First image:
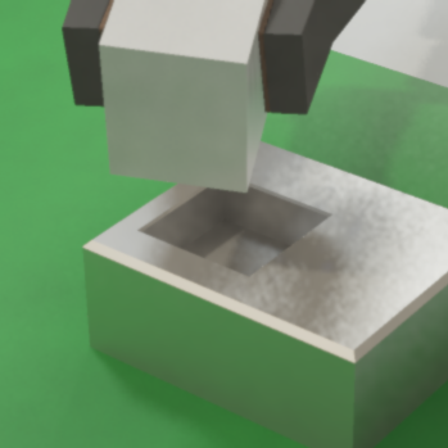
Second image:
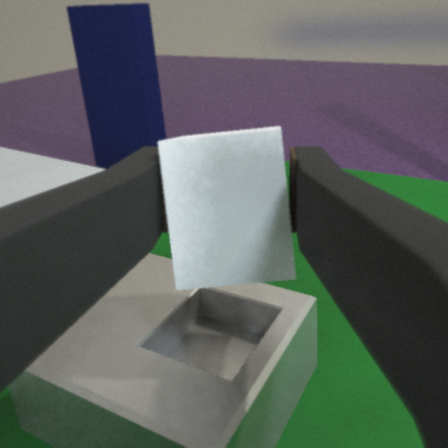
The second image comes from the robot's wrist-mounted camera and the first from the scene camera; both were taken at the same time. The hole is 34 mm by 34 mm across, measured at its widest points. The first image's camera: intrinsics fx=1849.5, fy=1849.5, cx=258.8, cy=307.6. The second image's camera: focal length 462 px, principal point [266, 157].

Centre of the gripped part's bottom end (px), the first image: [192, 134]
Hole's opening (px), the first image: [235, 222]
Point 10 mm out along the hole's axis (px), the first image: [235, 188]
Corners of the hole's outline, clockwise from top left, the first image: [140, 230], [223, 174], [329, 214], [248, 274]
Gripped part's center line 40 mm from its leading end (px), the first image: [188, 10]
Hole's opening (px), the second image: [213, 325]
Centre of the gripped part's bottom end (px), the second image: [240, 265]
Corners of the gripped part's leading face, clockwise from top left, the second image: [197, 254], [292, 245], [296, 279], [176, 290]
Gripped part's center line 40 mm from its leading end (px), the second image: [226, 138]
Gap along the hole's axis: 23.8 mm
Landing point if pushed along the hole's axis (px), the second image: [245, 326]
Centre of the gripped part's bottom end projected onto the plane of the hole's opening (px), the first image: [194, 216]
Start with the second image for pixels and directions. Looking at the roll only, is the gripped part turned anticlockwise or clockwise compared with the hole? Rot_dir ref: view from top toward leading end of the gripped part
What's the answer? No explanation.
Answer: Anticlockwise
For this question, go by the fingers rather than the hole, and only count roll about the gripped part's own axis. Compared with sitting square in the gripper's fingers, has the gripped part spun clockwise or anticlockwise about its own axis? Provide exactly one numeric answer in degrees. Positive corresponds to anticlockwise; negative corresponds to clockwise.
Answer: -1
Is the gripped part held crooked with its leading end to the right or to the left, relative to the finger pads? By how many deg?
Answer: Right, 6°
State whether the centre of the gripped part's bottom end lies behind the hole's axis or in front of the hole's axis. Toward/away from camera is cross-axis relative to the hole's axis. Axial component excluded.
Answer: In front
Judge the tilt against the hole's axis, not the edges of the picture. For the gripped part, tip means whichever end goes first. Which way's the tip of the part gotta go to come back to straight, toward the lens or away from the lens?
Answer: Away
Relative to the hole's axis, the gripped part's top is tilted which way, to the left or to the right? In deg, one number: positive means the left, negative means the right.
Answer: +1
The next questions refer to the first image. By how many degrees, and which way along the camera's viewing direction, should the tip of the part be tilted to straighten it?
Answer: 16° toward the camera
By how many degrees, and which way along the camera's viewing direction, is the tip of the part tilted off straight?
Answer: 16° away from the camera
